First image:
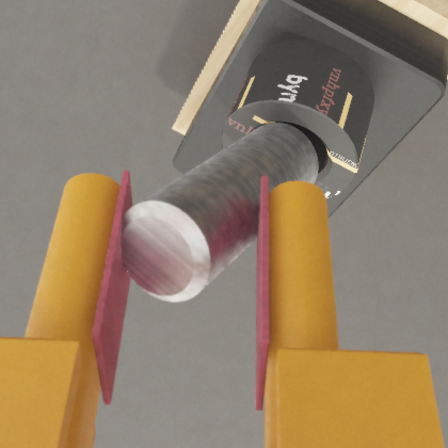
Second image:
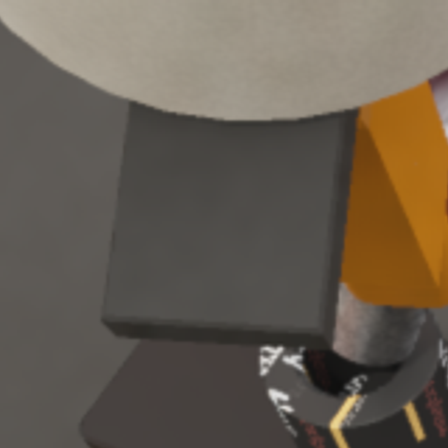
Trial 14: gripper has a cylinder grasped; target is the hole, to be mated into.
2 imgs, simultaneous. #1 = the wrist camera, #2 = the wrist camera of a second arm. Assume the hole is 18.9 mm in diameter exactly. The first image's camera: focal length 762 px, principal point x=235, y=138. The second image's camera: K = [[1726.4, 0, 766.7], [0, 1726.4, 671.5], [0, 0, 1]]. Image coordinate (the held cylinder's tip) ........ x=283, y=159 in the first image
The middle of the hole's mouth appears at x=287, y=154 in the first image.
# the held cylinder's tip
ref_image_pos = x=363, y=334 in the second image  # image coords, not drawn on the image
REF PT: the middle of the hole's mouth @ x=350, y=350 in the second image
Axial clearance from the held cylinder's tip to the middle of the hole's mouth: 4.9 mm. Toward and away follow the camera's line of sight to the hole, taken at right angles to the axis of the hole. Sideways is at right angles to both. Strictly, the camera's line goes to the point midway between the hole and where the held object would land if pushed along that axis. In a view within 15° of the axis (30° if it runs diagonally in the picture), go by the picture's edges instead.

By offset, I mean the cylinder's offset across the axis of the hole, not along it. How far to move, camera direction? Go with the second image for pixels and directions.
1.6 mm away from the camera.

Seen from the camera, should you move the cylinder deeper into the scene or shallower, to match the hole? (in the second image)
Deeper

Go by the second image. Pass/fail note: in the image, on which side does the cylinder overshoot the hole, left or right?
Right

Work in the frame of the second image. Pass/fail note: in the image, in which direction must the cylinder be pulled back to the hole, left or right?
Left
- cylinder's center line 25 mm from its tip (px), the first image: x=236, y=195
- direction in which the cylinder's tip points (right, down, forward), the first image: [0.44, -0.27, 0.86]
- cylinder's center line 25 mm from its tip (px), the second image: x=395, y=234
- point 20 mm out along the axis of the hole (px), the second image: x=321, y=281
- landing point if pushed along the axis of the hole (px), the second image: x=369, y=350
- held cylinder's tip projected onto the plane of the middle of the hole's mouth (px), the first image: x=288, y=144

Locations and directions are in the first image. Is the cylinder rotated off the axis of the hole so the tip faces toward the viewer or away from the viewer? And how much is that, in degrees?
23° away

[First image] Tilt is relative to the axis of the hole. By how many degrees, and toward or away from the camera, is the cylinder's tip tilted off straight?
23 degrees, away from the camera.

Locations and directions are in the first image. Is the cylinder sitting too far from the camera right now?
No

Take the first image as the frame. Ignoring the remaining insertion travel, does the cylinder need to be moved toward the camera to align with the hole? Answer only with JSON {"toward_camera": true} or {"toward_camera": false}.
{"toward_camera": false}
